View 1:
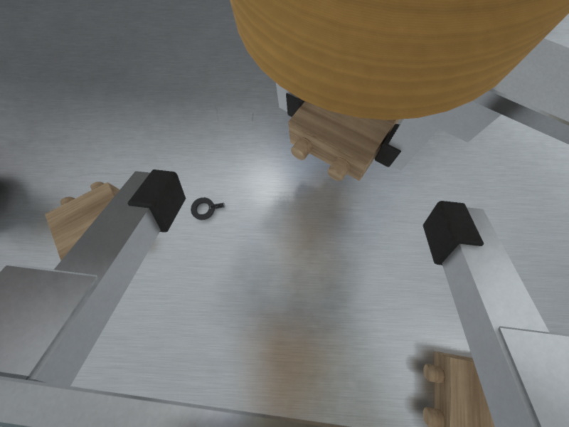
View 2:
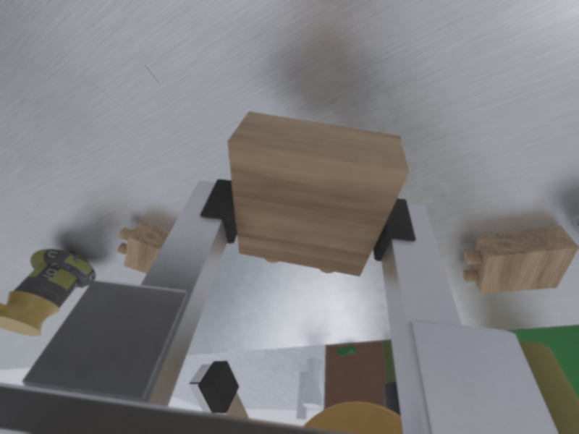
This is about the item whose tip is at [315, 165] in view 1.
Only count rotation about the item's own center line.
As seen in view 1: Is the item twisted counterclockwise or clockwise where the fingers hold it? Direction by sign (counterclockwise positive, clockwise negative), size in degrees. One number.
3
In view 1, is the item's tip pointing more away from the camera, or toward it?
Toward
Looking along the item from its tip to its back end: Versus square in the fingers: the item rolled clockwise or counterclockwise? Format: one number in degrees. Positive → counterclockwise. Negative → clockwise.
3
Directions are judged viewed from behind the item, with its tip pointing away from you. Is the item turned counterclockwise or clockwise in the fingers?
Clockwise
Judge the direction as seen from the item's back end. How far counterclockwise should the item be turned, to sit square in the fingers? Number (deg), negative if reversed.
3
